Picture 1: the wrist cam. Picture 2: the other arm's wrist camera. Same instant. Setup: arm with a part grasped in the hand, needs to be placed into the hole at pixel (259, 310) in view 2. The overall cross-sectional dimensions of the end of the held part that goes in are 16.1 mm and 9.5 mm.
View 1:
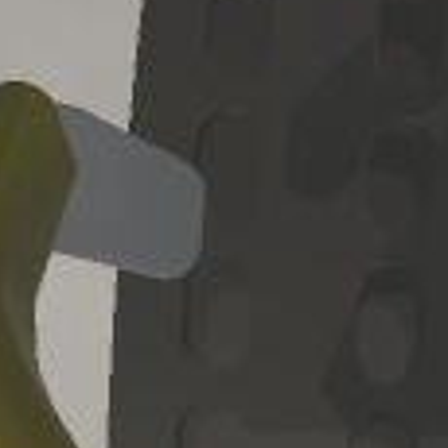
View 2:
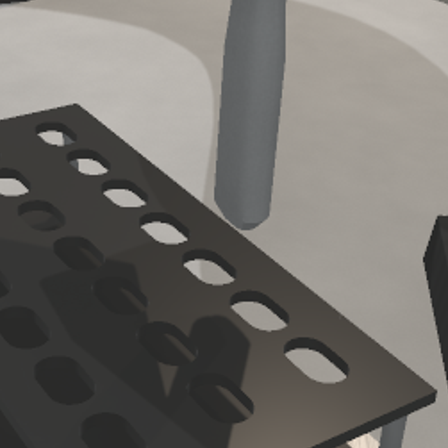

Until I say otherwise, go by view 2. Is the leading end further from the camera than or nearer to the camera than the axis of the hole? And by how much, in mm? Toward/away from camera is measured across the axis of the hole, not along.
further, 8.0 mm
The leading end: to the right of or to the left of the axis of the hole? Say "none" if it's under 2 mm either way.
left
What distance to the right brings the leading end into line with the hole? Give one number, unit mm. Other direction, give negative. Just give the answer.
+6.4
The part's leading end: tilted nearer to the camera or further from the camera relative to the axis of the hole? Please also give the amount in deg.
further, 2°
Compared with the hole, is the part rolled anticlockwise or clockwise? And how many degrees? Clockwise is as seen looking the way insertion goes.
clockwise, 1°
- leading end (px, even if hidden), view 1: (178, 222)
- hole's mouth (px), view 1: (227, 166)
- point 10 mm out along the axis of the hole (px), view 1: (207, 157)
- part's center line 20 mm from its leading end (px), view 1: (129, 204)
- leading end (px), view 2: (240, 219)
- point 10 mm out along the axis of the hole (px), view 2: (262, 275)
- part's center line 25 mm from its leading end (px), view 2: (248, 127)
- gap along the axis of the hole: 20.2 mm
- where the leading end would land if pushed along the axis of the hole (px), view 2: (234, 288)
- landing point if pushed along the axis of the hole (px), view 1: (222, 234)
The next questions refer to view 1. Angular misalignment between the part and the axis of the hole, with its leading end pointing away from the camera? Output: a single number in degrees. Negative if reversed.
+1
